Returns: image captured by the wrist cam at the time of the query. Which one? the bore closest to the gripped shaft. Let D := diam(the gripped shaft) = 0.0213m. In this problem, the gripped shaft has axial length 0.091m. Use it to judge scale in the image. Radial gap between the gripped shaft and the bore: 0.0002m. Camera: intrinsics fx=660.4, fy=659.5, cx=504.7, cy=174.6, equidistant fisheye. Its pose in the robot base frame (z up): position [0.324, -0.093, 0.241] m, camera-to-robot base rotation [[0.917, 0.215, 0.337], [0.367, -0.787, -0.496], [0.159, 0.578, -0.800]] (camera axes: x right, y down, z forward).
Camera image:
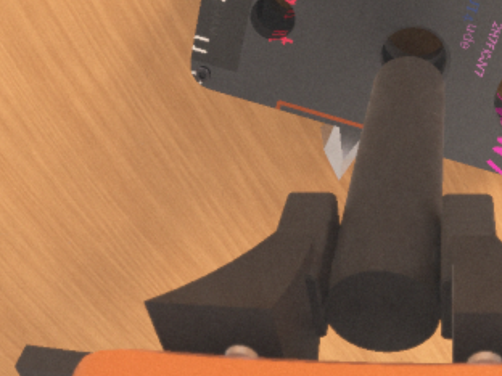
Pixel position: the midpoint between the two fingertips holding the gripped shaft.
(390,223)

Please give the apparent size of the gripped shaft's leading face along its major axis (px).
72

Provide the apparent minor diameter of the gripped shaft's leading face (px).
64

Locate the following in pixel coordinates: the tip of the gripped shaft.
(409,89)

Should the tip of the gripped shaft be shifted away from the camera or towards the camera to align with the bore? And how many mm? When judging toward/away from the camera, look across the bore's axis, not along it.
0.0 mm

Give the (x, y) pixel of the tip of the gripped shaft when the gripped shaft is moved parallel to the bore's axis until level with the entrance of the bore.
(413,60)

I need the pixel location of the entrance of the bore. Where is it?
(413,60)

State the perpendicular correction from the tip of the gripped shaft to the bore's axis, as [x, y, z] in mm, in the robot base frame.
[0.0, 0.0, 0.0]

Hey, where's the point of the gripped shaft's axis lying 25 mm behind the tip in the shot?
(403,131)

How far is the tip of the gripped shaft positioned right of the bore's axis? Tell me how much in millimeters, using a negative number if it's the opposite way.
0.0

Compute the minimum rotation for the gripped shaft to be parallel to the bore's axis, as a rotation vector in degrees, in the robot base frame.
[0, 0, 0]

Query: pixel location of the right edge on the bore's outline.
(446,64)

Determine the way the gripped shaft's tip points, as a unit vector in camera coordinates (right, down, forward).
[-0.07, -0.55, 0.83]

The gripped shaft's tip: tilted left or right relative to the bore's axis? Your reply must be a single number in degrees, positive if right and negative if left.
0

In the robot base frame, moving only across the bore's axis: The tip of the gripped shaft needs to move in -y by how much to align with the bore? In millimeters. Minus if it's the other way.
0.0

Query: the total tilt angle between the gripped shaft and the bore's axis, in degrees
0
